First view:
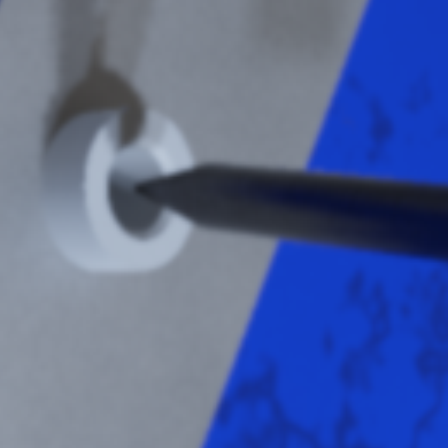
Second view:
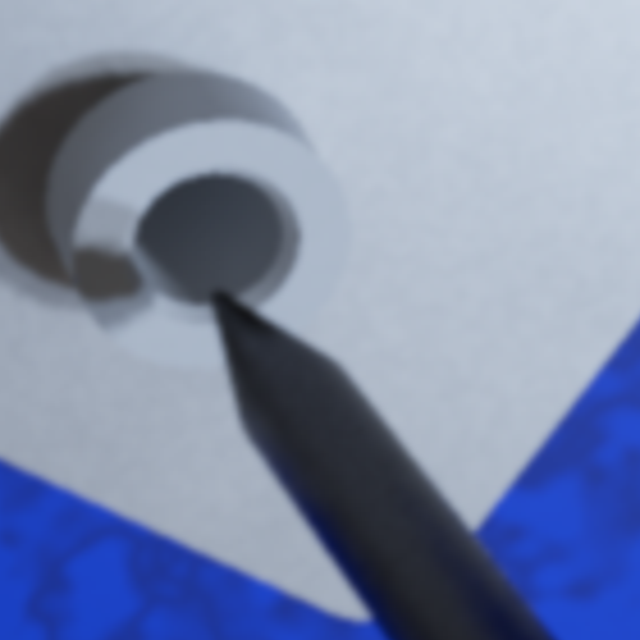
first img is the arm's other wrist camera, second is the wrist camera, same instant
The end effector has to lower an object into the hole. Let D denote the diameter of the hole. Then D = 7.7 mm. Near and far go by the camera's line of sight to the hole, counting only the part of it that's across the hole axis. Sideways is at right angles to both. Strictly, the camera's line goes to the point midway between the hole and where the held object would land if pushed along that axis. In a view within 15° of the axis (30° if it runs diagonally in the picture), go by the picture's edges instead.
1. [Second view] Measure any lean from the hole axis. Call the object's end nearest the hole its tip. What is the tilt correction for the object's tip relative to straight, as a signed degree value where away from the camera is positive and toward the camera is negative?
+6°
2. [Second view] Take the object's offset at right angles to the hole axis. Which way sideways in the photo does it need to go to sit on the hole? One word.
right
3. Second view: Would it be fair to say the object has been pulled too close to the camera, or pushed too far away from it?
pushed
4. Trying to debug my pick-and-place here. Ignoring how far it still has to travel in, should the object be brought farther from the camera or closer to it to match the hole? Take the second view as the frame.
Closer
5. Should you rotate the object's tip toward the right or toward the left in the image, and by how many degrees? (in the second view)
Toward the right, 5°
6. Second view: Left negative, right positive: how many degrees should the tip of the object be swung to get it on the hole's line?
5°
